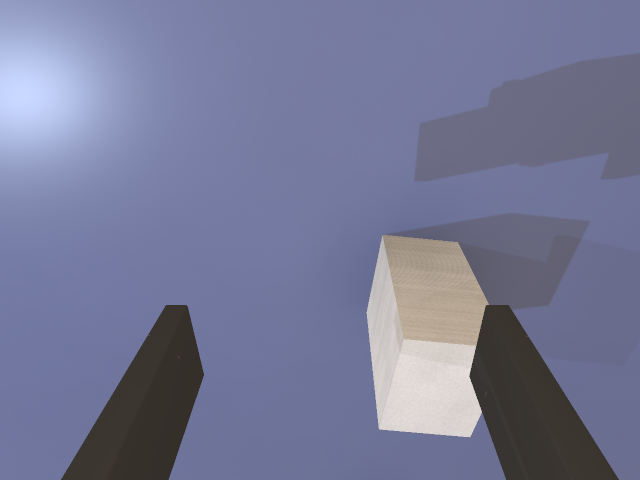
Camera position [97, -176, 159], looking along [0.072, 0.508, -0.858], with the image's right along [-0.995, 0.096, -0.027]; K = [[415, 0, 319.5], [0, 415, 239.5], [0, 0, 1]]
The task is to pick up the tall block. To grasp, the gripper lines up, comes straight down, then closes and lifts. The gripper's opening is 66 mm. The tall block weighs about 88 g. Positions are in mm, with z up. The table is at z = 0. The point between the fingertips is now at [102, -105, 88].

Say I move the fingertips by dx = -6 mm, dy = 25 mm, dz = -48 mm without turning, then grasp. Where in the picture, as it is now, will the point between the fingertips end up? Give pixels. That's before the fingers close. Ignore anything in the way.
[354, 295]

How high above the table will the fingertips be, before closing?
40 mm

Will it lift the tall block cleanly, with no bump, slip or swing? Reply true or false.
false

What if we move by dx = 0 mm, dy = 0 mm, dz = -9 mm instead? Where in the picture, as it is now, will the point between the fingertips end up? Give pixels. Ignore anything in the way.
[334, 318]

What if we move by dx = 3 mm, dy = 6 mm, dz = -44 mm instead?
[326, 260]

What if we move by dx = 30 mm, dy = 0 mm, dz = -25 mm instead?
[233, 286]

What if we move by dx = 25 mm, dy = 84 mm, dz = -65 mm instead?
[296, 374]

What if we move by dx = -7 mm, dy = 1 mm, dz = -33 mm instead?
[358, 265]

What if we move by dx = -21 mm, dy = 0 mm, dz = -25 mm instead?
[409, 274]

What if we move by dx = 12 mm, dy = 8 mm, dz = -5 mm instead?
[290, 354]
